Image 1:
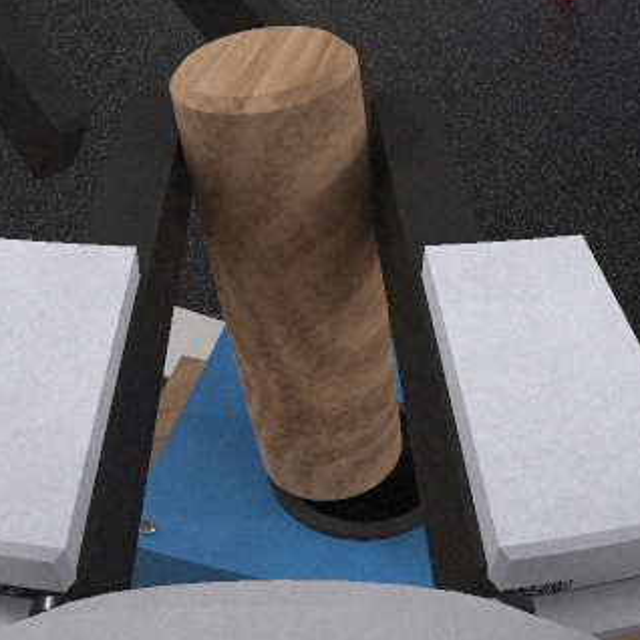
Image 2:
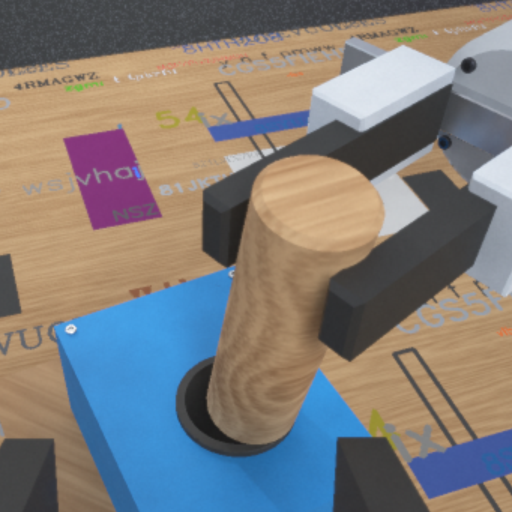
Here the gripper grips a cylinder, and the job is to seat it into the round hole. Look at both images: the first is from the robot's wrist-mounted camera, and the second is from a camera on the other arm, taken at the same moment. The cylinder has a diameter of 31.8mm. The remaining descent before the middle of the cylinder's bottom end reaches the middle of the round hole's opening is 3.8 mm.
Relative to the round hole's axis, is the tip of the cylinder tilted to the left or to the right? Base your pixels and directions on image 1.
Right

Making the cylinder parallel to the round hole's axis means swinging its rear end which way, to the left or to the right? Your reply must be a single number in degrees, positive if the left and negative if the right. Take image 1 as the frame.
-8

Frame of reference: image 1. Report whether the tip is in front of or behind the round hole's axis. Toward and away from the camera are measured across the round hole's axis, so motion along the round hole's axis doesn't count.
In front

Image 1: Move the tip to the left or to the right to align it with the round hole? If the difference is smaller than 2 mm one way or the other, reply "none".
Right
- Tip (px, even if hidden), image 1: x=332, y=451
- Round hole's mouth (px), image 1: x=362, y=459
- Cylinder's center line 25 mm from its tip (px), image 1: x=319, y=381
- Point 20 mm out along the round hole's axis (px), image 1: x=367, y=405
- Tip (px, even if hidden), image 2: x=251, y=405
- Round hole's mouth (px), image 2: x=236, y=399
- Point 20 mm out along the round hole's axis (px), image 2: x=239, y=364
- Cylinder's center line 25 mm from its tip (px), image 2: x=263, y=367
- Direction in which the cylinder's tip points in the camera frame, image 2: [-0.10, 0.60, 0.79]
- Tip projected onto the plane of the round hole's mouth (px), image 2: x=250, y=411
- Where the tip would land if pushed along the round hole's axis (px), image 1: x=331, y=461
